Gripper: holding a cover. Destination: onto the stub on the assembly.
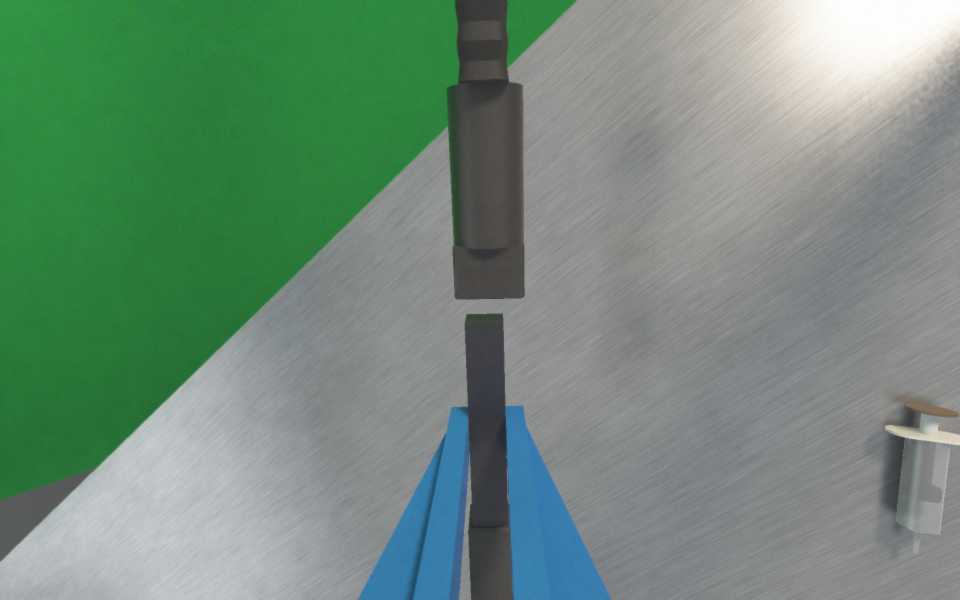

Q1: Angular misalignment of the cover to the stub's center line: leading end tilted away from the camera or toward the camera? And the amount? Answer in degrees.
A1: 4° away
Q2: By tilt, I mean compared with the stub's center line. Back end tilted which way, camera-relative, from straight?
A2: Toward the camera.
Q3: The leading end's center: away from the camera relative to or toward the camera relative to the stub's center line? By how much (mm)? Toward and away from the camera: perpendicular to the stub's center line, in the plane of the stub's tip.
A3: 0 mm
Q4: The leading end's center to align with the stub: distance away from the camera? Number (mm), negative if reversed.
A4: 0
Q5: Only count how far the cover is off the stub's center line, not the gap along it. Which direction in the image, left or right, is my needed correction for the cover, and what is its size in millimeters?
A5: Left, 2 mm
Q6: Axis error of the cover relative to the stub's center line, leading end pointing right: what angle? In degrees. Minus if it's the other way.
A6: 0
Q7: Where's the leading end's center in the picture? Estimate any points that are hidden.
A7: (490, 289)
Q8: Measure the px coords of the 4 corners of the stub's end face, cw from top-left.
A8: (466, 314), (502, 313), (503, 322), (464, 323)
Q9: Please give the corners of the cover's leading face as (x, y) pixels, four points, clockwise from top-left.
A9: (459, 282), (521, 281), (525, 298), (454, 300)
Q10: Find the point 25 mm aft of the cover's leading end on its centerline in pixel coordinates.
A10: (487, 184)
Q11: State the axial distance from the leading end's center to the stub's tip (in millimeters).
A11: 7
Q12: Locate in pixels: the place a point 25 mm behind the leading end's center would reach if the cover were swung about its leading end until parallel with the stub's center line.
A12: (487, 184)
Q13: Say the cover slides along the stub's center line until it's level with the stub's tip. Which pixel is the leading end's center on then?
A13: (490, 317)
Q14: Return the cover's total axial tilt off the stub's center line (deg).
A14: 4
